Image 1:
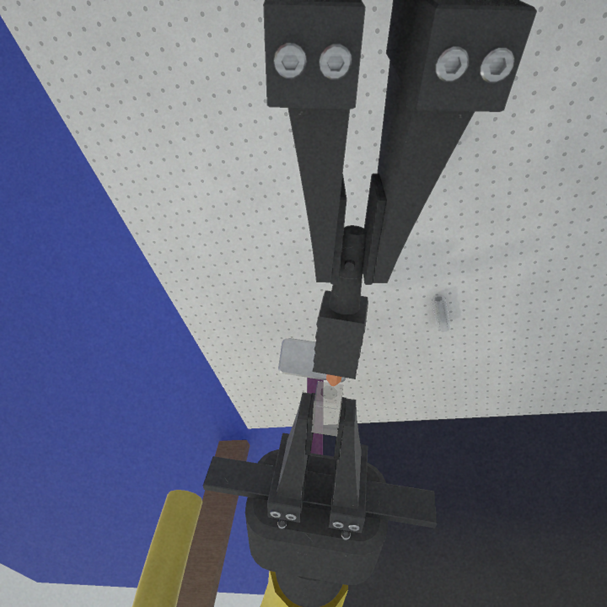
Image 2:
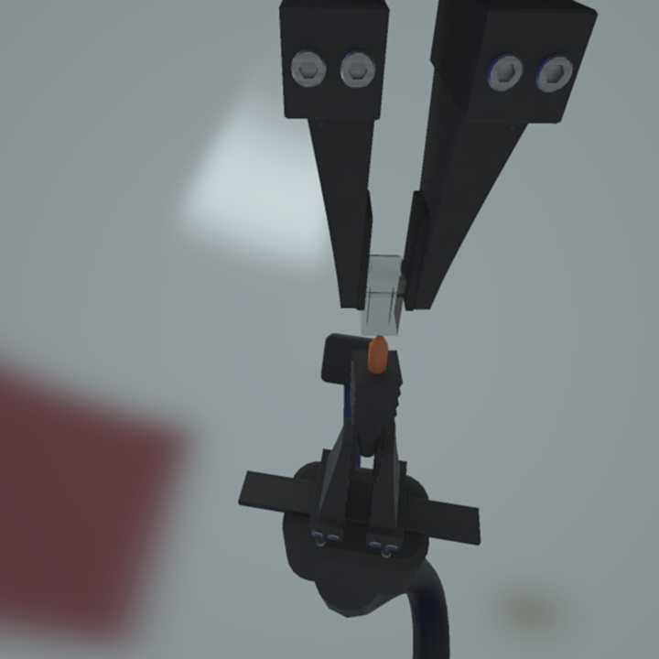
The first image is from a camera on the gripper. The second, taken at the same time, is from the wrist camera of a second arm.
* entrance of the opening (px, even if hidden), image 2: (377, 324)
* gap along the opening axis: 6.0 mm
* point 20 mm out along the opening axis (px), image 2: (372, 366)
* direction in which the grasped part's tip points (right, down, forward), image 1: [-0.04, 0.74, 0.67]
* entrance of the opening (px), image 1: (329, 392)
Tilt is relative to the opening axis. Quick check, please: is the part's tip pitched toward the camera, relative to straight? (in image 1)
No
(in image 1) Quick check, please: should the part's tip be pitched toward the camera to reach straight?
Yes
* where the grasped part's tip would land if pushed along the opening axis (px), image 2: (381, 324)
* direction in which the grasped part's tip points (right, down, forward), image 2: [0.00, -0.70, -0.71]
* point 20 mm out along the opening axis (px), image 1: (332, 360)
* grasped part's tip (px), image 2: (379, 337)
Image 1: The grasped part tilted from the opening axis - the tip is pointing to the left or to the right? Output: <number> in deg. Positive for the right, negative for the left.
-0.9
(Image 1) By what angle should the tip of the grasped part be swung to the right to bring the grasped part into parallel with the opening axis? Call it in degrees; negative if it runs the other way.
+0.9
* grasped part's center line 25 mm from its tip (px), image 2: (374, 384)
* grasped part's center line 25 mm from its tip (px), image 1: (338, 342)
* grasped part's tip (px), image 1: (333, 383)
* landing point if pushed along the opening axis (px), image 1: (332, 393)
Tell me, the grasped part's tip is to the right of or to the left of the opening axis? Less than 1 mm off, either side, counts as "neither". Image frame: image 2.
right
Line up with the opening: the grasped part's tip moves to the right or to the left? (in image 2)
left
